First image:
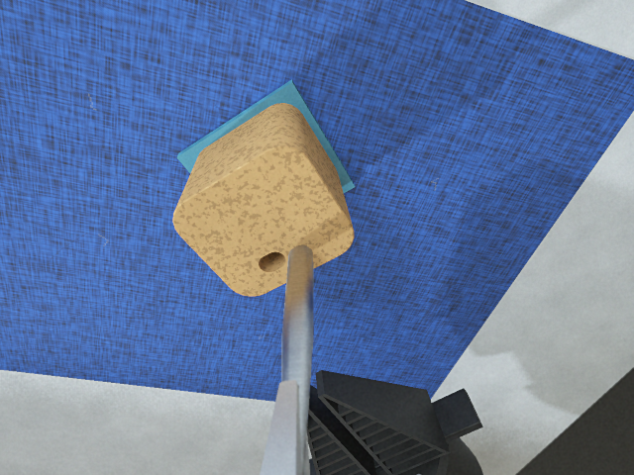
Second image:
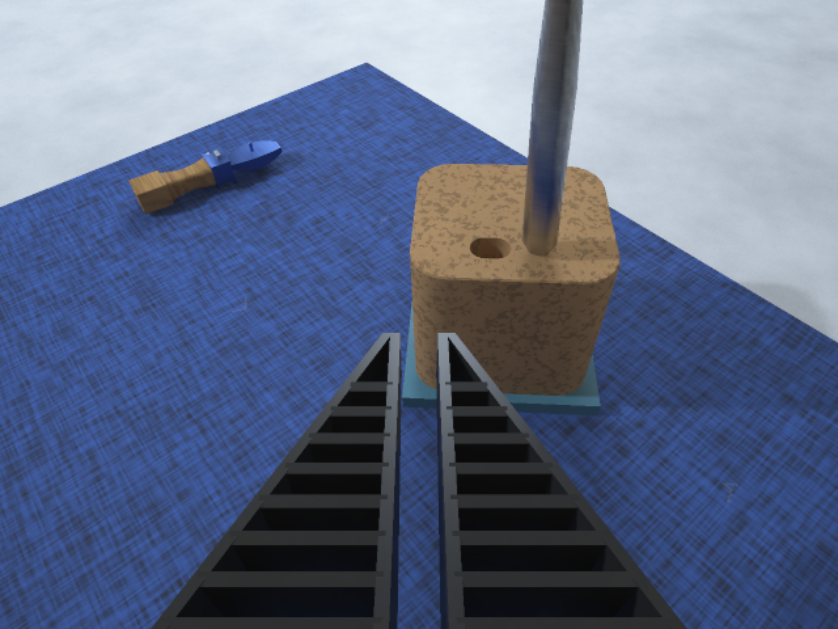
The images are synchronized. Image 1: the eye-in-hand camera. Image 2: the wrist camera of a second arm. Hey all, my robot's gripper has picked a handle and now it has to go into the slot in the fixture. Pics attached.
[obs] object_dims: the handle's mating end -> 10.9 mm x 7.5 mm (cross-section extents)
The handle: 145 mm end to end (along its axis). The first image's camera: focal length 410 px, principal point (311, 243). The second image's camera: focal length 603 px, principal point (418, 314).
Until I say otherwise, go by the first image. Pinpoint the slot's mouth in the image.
(272, 262)

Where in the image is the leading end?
(301, 249)

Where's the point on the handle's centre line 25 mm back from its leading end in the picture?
(299, 284)

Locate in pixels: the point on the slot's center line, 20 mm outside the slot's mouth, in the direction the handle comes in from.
(271, 291)

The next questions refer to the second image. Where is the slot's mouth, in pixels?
(490, 248)

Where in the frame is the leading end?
(538, 250)

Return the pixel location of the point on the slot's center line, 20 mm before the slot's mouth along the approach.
(494, 196)

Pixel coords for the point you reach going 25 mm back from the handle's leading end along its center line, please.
(545, 181)

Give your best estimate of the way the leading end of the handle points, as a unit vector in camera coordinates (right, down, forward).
[0.06, 0.70, 0.71]

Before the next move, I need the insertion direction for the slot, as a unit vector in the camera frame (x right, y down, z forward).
[0.02, 0.66, 0.75]

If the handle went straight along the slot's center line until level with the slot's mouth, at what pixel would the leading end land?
(538, 251)

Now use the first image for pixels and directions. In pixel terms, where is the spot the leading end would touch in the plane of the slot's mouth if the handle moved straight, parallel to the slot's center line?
(301, 249)

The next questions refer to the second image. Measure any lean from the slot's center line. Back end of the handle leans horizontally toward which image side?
Left

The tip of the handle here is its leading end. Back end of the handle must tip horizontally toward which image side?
Right

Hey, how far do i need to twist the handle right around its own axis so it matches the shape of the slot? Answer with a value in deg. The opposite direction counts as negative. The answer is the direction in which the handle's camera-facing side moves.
21

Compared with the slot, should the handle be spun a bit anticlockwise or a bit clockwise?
anticlockwise

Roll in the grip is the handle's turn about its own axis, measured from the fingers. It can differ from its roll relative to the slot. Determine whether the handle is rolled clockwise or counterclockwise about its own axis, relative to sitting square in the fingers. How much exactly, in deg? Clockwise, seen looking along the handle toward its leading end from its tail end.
0°

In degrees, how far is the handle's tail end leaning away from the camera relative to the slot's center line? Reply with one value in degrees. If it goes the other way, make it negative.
3

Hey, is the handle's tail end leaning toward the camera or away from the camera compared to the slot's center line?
Away

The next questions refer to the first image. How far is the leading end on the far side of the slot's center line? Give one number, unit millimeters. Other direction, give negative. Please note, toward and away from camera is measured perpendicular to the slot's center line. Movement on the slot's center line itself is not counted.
-7.0

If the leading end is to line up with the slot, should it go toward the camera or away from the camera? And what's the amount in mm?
Away, 7.0 mm
